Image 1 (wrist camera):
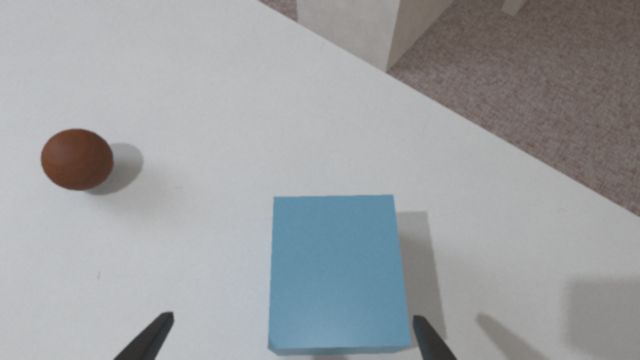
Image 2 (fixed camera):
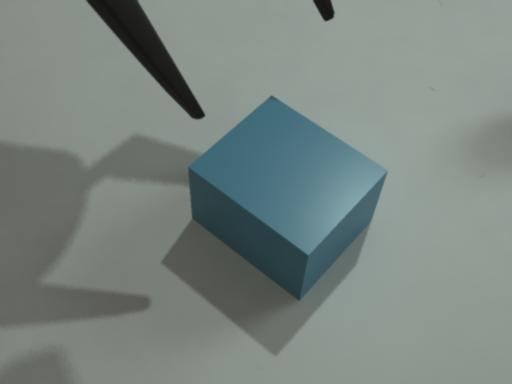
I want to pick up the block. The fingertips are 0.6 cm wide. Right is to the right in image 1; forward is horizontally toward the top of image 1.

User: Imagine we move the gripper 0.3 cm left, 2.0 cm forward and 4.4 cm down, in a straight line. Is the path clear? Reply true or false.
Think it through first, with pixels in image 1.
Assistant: Path of the gripper's tip: (293, 318) to (293, 289)
Height above the table: 8.0 cm to 3.6 cm
After 3.7 cm, a finger hits the block at (392, 300).
Answer: false
